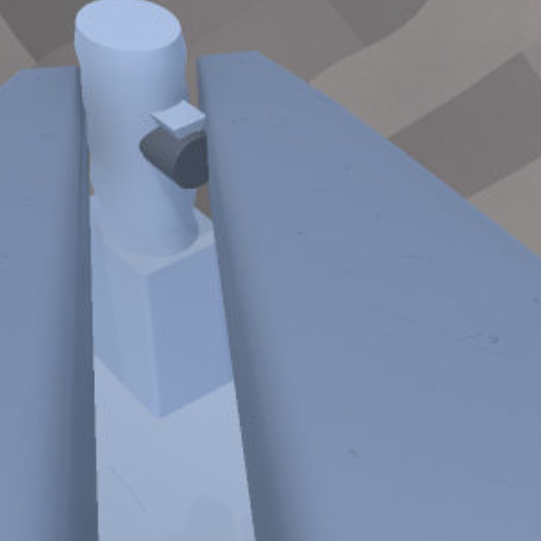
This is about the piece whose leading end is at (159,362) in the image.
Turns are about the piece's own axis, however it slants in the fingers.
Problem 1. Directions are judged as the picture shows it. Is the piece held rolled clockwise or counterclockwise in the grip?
Counterclockwise

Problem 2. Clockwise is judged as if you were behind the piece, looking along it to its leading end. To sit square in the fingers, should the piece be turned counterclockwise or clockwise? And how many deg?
Clockwise, 30.3°

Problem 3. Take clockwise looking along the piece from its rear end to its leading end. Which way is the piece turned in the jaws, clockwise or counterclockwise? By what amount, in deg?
Counterclockwise, 30.3°
